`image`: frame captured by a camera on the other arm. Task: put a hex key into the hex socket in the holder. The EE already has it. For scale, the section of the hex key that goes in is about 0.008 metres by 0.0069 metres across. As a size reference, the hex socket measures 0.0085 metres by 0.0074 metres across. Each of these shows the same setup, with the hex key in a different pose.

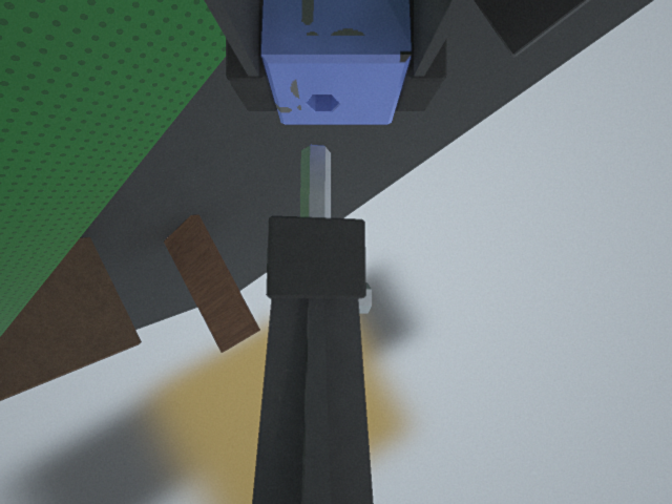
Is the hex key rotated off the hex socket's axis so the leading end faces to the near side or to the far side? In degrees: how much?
0°
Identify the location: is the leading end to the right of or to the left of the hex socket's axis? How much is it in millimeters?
Left, 2 mm
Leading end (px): [316, 150]

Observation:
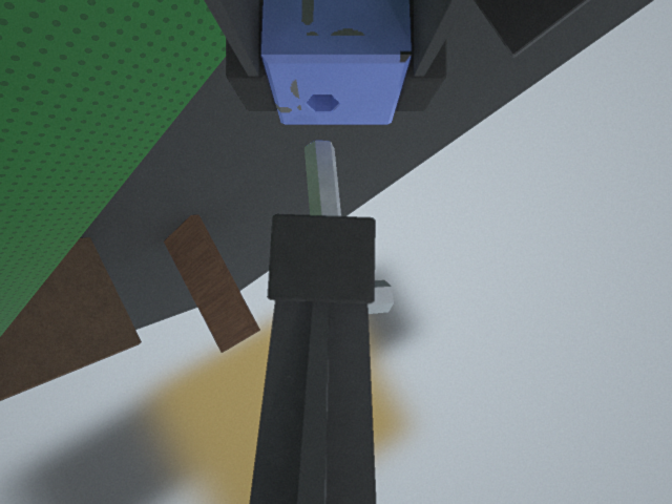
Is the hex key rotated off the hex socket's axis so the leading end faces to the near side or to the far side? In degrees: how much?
Far side, 1°
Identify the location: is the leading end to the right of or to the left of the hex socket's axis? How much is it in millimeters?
Left, 1 mm
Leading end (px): [319, 146]

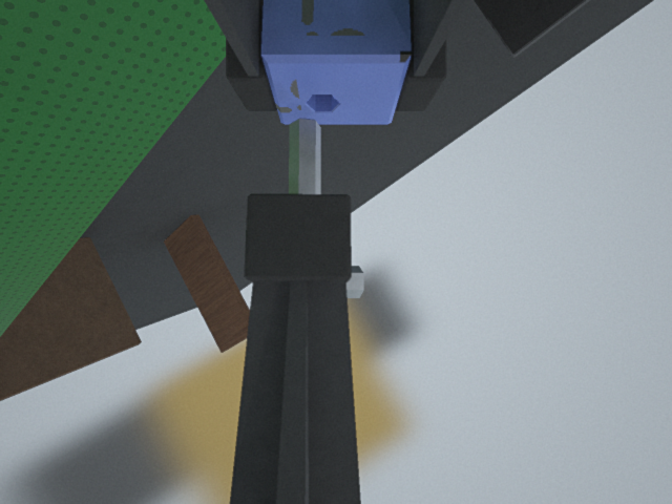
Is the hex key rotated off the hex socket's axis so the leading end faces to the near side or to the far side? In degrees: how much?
Near side, 4°
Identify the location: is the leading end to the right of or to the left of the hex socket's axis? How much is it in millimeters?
Left, 4 mm
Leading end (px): [305, 124]

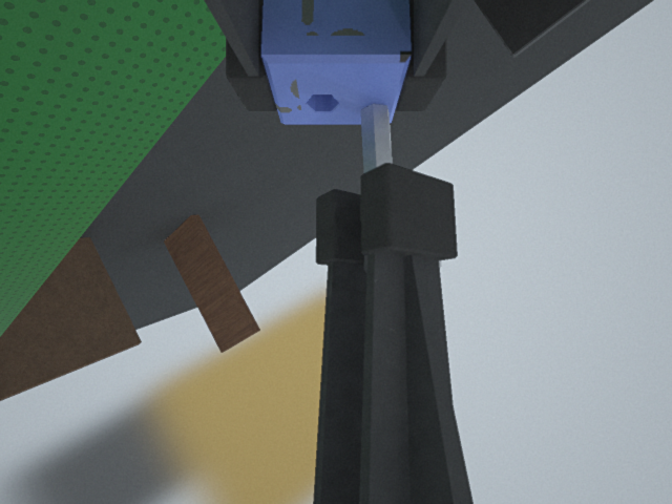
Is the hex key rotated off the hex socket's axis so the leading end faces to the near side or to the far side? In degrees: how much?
Near side, 2°
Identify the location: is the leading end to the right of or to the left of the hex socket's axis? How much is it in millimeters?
Right, 13 mm
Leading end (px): [374, 110]

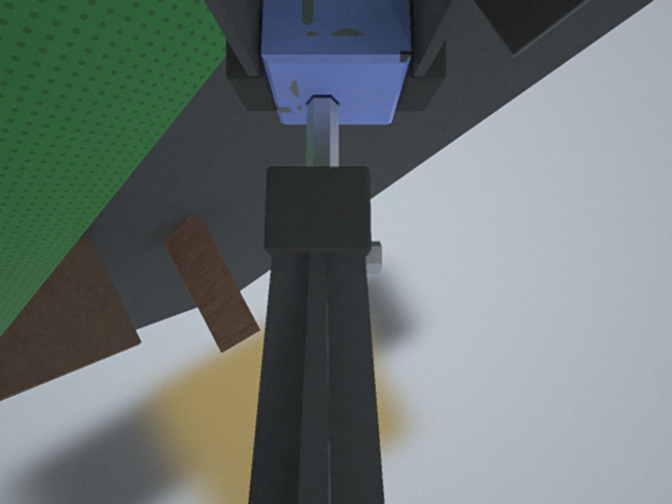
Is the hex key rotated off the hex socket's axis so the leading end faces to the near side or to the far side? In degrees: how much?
0°
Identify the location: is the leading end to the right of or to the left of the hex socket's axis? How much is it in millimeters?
0 mm
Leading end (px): [322, 104]

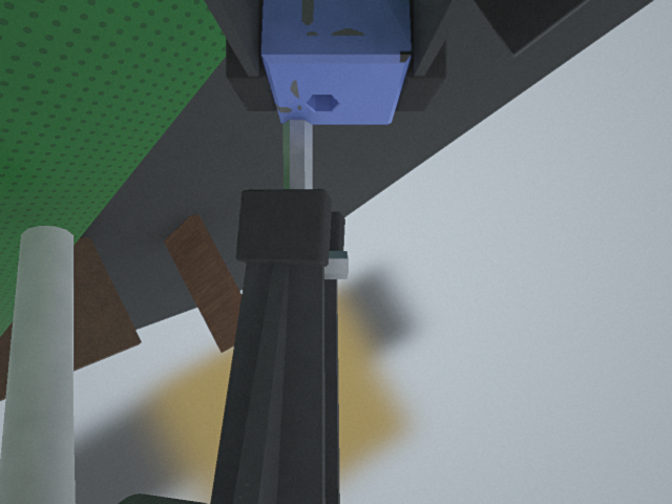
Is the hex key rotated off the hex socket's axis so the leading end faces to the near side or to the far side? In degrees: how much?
Near side, 11°
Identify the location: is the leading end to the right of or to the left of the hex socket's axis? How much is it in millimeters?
Left, 7 mm
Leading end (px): [297, 122]

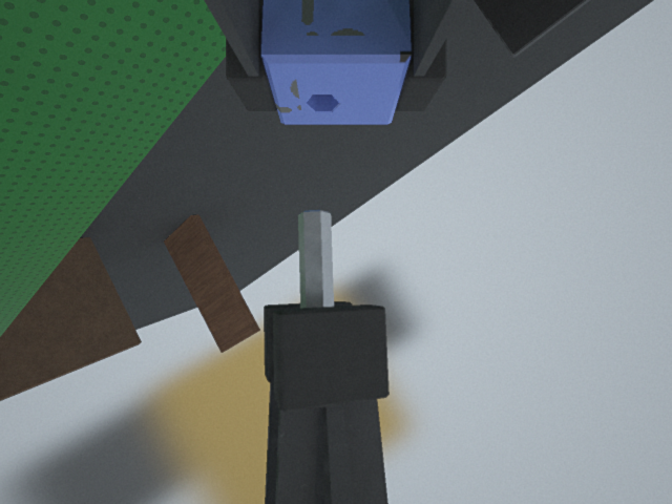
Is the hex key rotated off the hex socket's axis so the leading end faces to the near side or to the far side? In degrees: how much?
Near side, 4°
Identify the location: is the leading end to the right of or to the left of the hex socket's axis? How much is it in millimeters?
Left, 2 mm
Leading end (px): [314, 212]

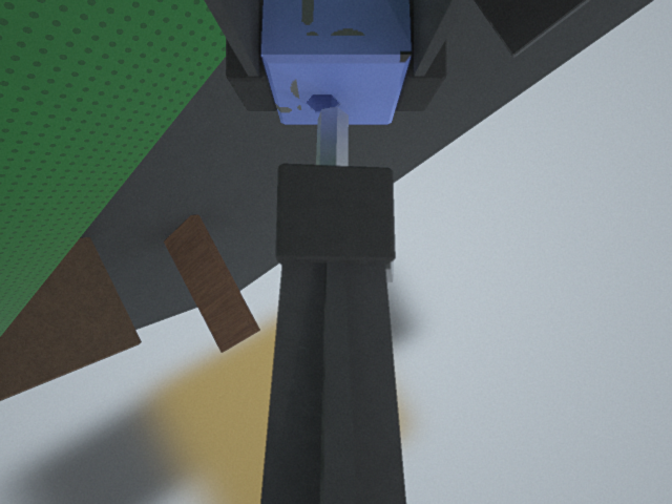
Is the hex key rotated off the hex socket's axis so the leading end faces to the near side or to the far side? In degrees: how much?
Far side, 7°
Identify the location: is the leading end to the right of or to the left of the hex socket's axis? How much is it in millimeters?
Right, 3 mm
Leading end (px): [332, 115]
